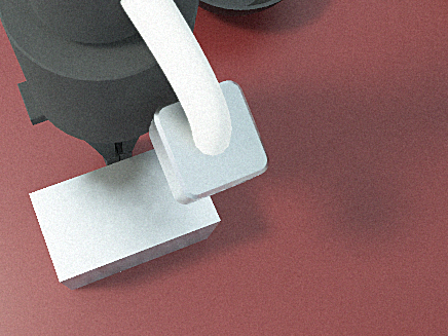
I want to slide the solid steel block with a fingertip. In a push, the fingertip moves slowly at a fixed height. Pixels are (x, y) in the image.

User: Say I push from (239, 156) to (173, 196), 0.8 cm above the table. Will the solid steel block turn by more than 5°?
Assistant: No
